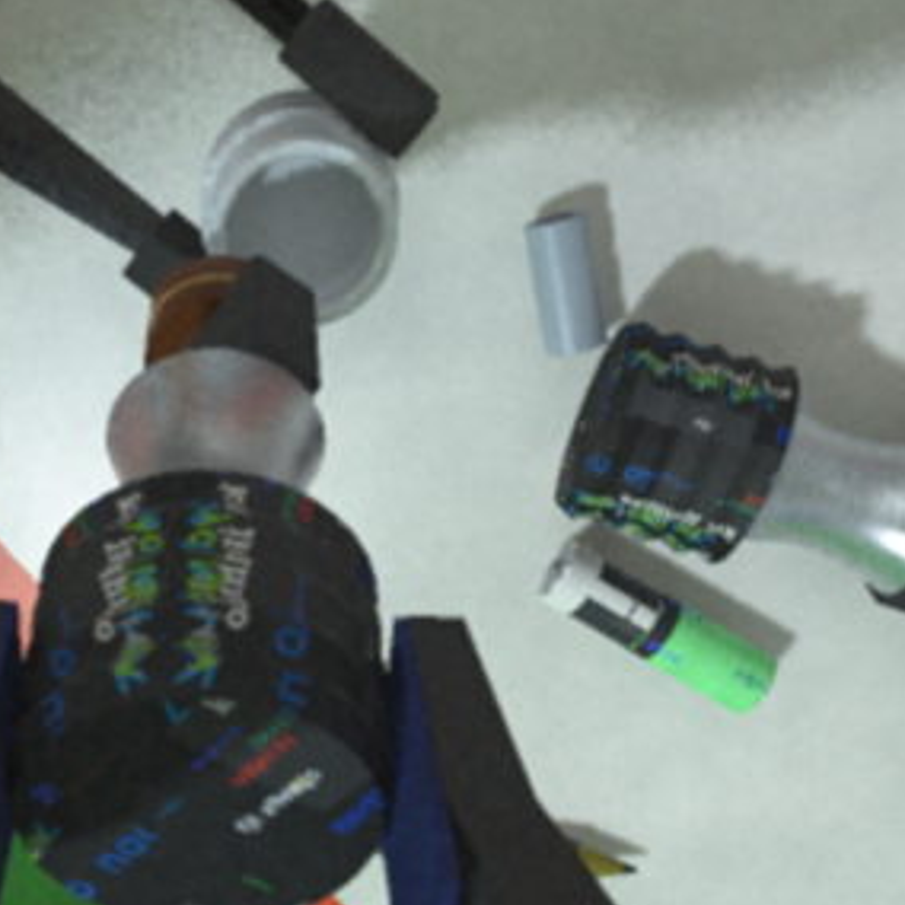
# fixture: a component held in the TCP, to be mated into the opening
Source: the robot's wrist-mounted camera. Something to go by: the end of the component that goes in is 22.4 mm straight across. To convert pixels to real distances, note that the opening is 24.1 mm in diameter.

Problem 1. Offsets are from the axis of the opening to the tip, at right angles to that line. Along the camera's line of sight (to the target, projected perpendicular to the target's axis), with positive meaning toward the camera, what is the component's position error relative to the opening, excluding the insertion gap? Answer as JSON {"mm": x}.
{"mm": -10.2}
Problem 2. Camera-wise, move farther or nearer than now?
Nearer
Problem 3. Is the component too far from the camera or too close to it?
Too far from the camera, by 10.2 mm.
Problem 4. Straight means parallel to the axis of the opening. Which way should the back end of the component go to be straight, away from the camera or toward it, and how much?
Toward the camera, 7 degrees.
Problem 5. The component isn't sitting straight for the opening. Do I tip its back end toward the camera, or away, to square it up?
Toward
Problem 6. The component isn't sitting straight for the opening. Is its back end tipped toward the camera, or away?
Away
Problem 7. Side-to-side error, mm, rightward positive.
-12.9 mm
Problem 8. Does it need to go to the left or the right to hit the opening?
right
